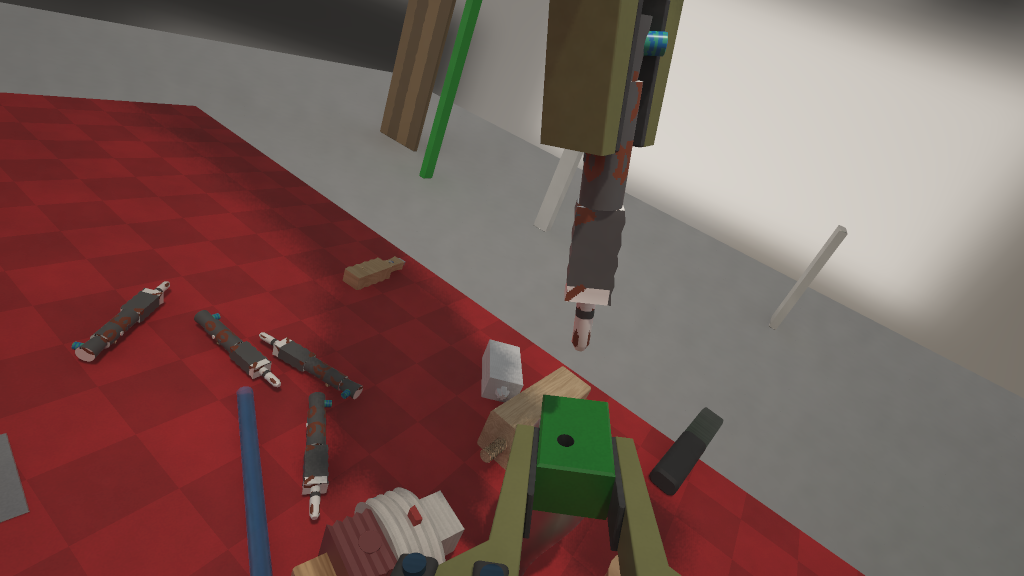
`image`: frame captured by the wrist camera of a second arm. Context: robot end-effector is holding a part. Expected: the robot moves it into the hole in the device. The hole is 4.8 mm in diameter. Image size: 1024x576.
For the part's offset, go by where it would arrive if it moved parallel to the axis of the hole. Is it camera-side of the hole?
No.
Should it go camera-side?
Yes.
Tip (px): (579, 348)
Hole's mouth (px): (565, 440)
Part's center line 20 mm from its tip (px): (589, 277)
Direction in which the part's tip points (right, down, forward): [-0.06, 0.89, 0.45]
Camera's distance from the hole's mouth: 14.0 cm
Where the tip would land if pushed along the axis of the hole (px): (567, 433)
